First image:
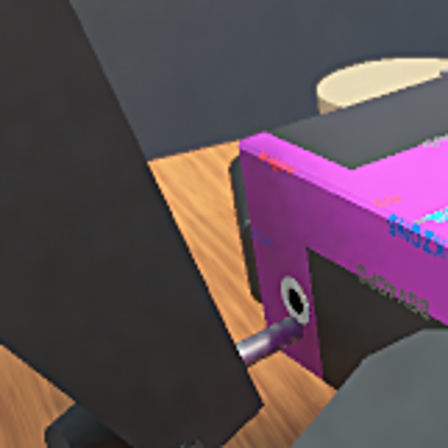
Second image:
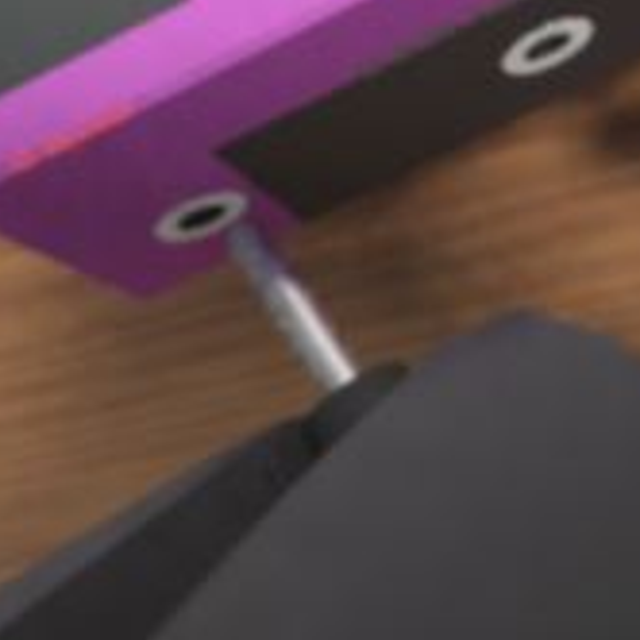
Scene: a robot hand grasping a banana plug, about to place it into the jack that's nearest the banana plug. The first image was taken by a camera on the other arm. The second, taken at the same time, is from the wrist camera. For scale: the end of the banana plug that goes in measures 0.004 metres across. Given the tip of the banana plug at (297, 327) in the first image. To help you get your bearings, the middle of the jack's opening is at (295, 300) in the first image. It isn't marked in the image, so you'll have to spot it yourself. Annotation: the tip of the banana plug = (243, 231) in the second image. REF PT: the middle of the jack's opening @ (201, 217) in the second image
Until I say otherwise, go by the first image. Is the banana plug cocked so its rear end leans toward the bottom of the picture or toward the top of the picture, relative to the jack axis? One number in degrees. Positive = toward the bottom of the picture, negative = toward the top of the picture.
3

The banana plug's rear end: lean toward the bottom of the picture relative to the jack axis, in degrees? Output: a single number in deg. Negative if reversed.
3

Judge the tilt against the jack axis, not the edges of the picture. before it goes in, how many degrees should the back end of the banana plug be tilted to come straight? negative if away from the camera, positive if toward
-11°
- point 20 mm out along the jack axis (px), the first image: (180, 349)
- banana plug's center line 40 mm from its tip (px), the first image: (74, 442)
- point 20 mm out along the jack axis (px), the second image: (289, 436)
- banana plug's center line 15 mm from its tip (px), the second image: (335, 371)
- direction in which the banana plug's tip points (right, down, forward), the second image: [-0.56, -0.76, 0.33]
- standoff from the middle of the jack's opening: 1 mm
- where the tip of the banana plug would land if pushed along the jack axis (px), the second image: (237, 215)
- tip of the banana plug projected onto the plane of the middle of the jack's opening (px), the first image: (305, 323)
